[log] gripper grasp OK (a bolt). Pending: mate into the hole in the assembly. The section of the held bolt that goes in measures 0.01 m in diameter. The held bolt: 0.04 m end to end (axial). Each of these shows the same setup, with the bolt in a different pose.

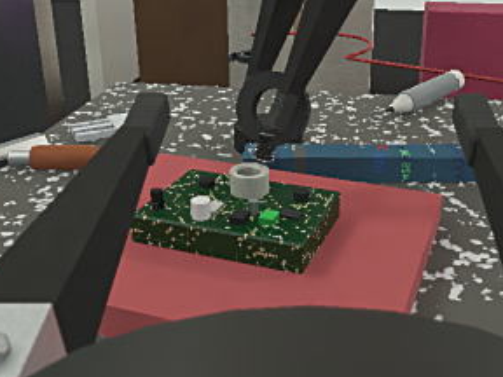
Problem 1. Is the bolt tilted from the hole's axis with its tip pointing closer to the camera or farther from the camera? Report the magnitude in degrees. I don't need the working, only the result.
Closer, 13 deg
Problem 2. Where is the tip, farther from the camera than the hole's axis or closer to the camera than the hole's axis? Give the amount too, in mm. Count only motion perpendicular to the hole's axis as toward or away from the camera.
Farther, 3.8 mm
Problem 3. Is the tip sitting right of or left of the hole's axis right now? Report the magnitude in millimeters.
Right, 5.8 mm
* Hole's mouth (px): (249,170)
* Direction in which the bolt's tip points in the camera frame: [-0.22, 0.97, 0.13]

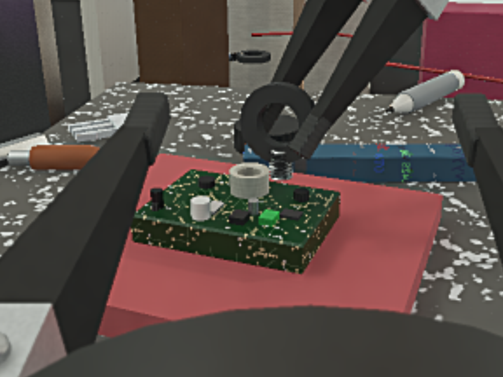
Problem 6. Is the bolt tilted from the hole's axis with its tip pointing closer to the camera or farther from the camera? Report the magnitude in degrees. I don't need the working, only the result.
Closer, 6 deg
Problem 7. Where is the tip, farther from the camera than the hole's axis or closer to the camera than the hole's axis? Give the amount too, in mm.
Closer, 16.3 mm
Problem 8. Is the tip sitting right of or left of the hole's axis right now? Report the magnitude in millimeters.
Right, 13.4 mm
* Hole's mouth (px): (249,170)
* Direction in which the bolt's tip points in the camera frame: [0.00, 0.96, 0.28]

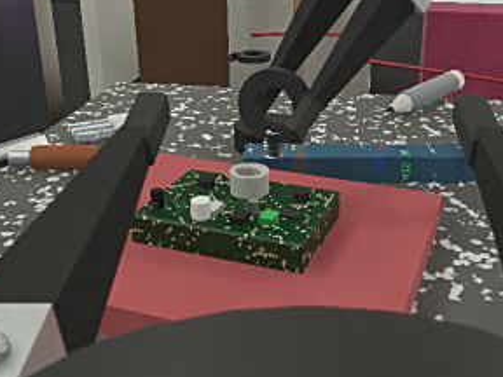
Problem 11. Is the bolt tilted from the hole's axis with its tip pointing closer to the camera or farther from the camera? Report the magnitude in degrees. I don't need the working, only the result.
0 deg
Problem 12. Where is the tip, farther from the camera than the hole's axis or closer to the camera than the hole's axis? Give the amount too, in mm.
Farther, 6.6 mm
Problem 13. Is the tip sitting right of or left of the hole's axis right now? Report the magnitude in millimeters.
Right, 10.8 mm
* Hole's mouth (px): (249,170)
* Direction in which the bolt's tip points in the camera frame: [-0.05, 0.93, 0.36]

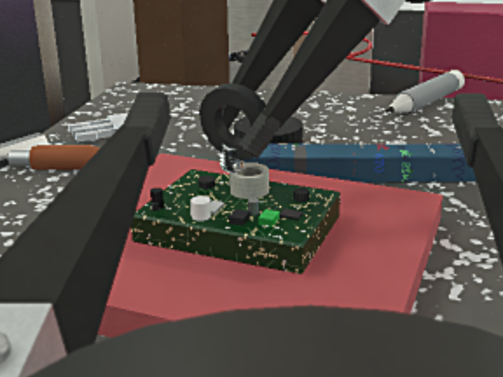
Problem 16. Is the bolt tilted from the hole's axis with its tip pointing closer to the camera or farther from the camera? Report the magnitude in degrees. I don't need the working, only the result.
Farther, 13 deg
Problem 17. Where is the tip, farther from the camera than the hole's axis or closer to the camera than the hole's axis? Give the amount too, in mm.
Farther, 1.7 mm
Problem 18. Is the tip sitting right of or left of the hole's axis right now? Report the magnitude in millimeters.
Left, 7.9 mm
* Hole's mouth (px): (249,170)
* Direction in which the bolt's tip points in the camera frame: [-0.16, 0.82, 0.55]

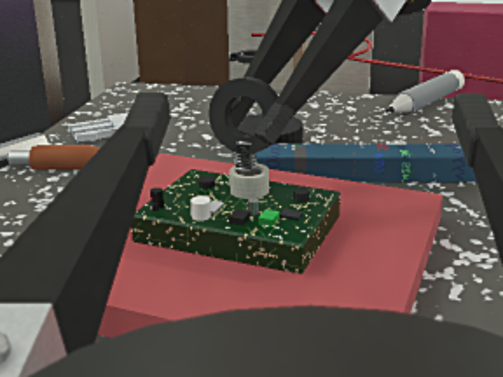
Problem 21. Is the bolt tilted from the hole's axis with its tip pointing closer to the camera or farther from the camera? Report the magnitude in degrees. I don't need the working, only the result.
Closer, 8 deg
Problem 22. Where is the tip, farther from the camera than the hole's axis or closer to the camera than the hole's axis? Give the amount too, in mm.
Farther, 1.1 mm
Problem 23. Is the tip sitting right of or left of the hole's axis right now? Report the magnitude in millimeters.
Left, 1.6 mm
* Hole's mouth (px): (249,170)
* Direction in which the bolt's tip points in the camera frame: [-0.03, 0.97, 0.22]

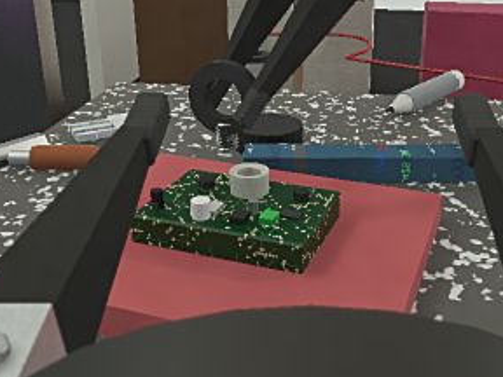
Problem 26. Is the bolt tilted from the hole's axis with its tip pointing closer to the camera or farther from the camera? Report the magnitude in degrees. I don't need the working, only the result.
Closer, 2 deg
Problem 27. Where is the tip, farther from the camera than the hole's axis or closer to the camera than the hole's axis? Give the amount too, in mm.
Farther, 13.9 mm
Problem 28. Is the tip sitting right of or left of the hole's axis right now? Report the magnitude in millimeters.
Left, 9.5 mm
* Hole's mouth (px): (249,170)
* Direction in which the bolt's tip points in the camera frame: [0.00, 0.94, 0.33]

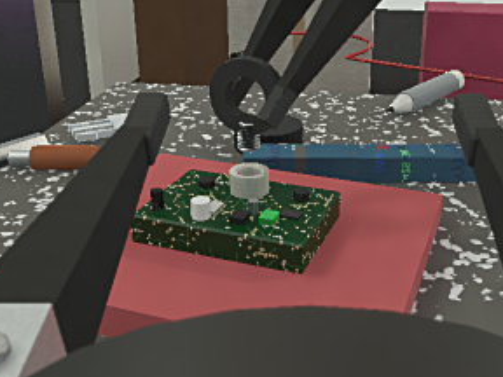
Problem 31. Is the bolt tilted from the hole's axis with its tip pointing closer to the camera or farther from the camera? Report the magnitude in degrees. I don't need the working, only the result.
0 deg
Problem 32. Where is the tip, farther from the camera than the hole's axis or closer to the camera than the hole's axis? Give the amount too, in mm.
0.0 mm
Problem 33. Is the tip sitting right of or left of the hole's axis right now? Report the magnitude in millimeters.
0.0 mm
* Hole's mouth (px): (249,170)
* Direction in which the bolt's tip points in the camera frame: [-0.02, 0.93, 0.37]

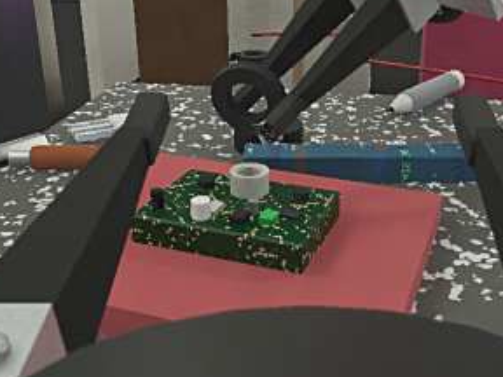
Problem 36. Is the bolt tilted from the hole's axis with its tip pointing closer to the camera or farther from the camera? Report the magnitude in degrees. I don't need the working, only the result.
Farther, 7 deg
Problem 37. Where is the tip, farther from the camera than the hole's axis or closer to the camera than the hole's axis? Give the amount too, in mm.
Farther, 7.8 mm
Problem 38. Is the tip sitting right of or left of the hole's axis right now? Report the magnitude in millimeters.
Right, 10.9 mm
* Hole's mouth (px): (249,170)
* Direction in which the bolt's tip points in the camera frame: [0.43, 0.78, 0.46]
